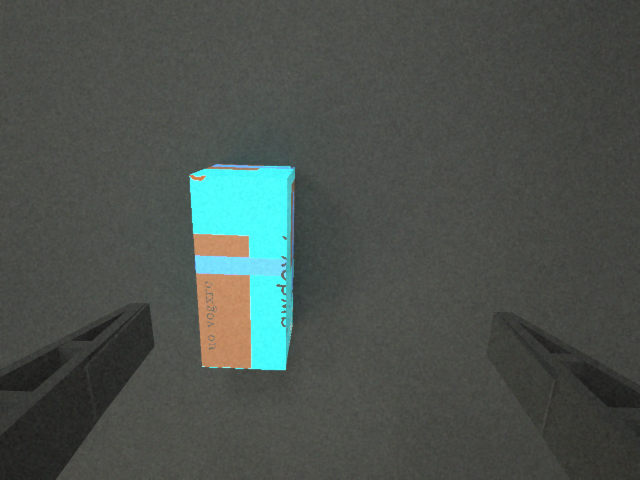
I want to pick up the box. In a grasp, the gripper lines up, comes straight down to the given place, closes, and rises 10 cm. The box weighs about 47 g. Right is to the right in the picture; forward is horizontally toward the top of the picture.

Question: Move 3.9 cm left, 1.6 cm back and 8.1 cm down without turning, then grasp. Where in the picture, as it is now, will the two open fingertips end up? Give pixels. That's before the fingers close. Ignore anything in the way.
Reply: [148, 270] and [340, 275]

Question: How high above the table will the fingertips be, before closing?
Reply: 3.4 cm

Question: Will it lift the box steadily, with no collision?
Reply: Yes.

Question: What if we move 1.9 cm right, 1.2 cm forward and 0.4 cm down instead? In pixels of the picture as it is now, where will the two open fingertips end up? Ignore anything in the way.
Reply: [219, 280] and [556, 289]

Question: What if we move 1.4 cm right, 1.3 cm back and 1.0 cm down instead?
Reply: [213, 344] and [515, 352]

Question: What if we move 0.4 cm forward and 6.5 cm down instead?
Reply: [213, 243] and [431, 249]

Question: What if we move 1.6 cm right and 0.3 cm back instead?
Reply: [209, 334] and [545, 342]
